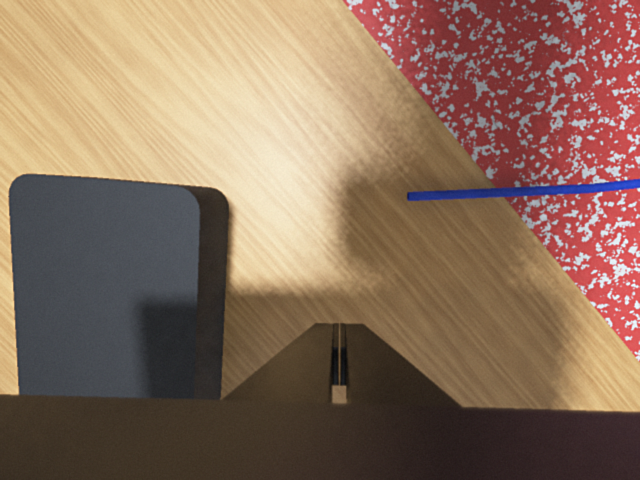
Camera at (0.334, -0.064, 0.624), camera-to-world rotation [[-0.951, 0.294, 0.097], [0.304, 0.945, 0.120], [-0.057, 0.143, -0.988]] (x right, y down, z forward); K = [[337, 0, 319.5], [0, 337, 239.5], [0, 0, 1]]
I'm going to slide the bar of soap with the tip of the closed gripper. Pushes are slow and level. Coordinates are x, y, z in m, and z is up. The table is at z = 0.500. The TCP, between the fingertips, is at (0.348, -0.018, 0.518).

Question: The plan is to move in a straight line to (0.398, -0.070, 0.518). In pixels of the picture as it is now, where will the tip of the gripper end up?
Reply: (145, 234)

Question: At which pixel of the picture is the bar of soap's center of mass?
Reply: (130, 311)

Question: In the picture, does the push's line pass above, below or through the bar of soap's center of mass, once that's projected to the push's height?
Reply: Above it

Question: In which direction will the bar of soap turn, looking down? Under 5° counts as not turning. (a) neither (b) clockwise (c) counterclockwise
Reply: c
